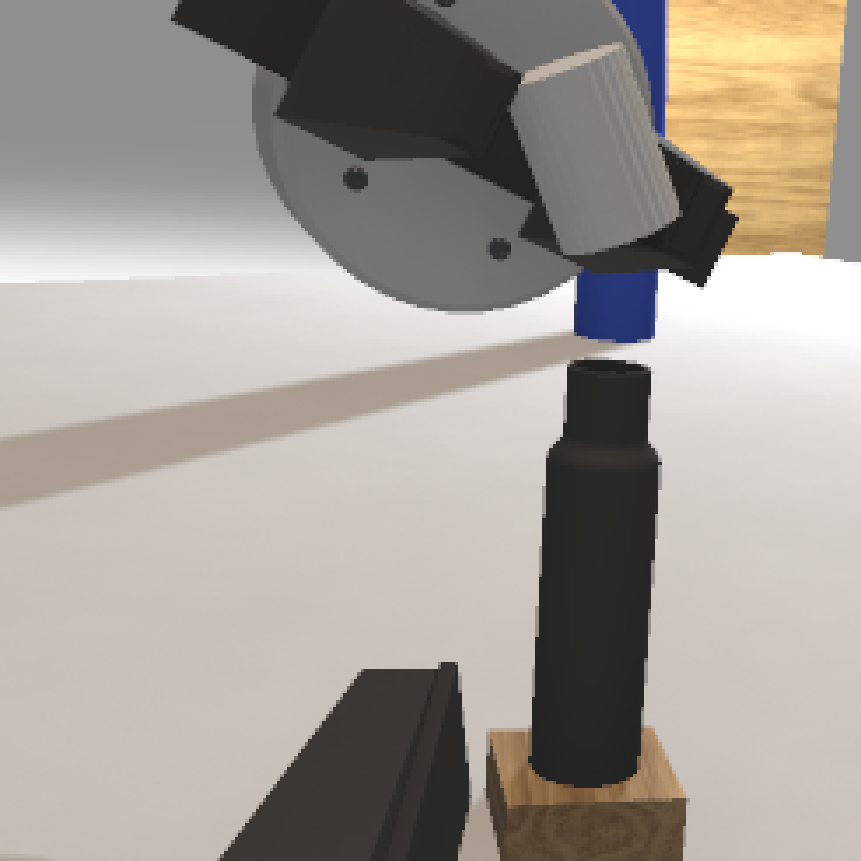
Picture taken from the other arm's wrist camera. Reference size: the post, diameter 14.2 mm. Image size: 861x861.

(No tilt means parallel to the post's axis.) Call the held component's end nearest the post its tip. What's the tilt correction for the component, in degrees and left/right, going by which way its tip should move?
23° left

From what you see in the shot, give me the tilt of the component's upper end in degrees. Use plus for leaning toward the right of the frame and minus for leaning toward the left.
-23°

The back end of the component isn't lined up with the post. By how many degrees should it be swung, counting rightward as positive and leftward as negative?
+23°

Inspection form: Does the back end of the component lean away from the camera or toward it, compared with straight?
The back end leans 7° toward the camera.

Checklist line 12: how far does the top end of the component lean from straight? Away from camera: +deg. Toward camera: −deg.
-7°

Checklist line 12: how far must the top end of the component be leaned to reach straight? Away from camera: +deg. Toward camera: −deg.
7°
